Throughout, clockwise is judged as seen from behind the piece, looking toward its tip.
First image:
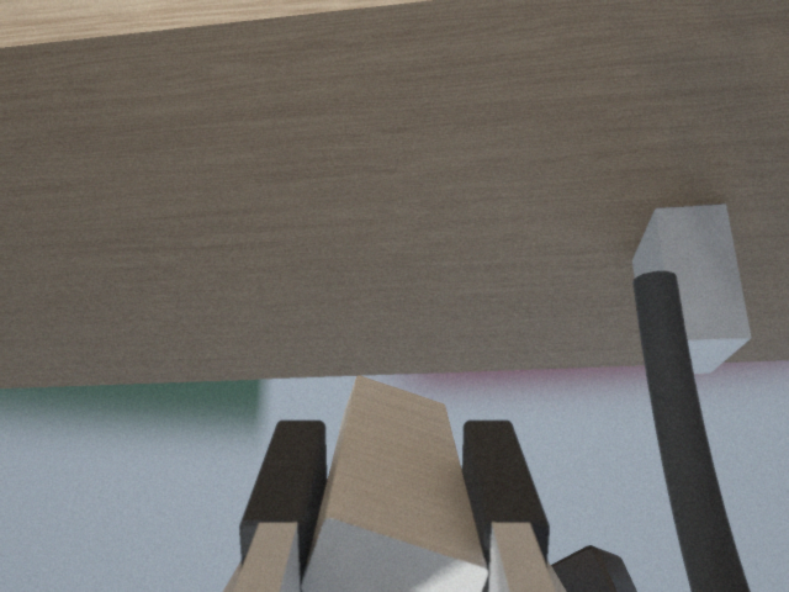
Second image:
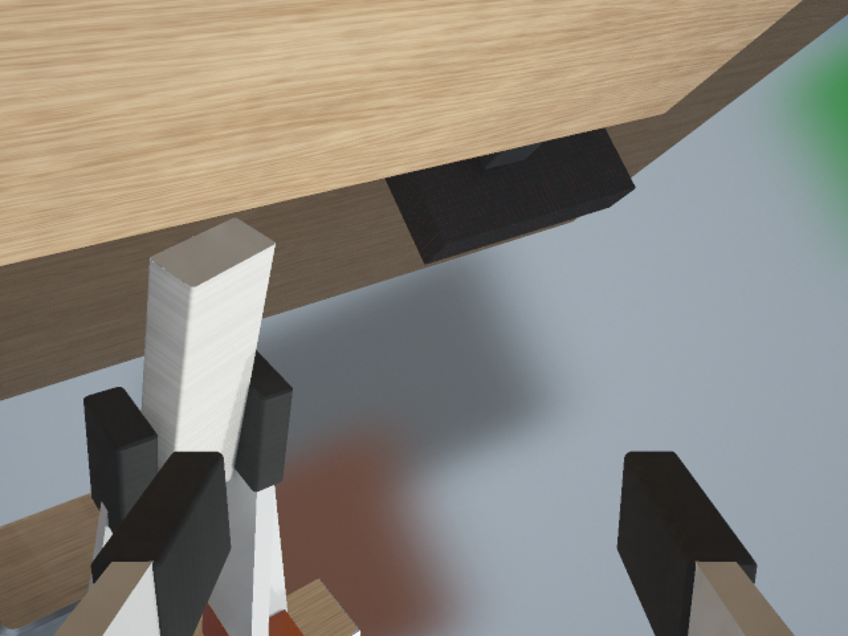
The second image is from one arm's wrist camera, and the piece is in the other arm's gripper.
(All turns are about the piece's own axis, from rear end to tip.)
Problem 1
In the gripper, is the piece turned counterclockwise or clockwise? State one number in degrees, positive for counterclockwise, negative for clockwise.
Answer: -19
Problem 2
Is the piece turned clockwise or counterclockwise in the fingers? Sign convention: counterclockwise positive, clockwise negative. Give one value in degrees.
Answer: -19
